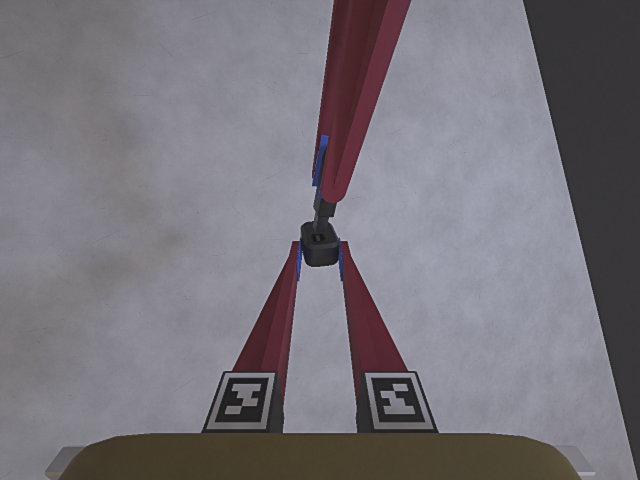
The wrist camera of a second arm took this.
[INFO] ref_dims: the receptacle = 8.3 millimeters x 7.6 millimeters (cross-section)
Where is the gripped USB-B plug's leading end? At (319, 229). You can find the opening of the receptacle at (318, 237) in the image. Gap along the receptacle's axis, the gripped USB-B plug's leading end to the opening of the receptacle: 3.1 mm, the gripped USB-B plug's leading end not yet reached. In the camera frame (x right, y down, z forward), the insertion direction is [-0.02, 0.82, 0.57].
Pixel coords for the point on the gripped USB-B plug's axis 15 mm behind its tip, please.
(323, 207)
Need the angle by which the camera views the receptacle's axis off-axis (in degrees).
56 degrees
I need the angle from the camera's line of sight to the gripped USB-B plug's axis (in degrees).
63 degrees
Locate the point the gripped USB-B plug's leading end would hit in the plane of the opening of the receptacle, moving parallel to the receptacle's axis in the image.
(319, 233)
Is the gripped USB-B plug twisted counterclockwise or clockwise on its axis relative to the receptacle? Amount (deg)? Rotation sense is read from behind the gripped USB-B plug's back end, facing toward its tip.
Unclear from this view: somewhere between 6 degrees clockwise and 27 degrees counterclockwise. I'd look again from closer, or from another side.
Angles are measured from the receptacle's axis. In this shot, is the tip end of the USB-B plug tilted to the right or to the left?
It's tilted to the left.
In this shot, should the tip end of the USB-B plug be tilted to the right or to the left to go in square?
It should be tilted to the right.
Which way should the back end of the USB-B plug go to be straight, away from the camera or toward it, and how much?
Toward the camera, 5 degrees.
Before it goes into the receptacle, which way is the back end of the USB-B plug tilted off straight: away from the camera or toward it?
The back end is tilted 5° away from the camera.
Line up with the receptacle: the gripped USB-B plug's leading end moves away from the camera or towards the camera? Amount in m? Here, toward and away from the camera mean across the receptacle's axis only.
towards, 0.0041 m
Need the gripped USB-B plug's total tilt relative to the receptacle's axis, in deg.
11 degrees
